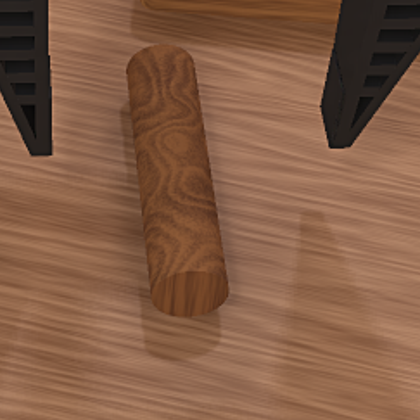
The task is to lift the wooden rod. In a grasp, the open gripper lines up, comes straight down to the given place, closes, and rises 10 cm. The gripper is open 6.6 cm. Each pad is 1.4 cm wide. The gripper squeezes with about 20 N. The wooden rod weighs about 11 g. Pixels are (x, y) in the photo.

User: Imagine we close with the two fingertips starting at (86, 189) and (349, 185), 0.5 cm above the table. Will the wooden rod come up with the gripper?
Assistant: Yes
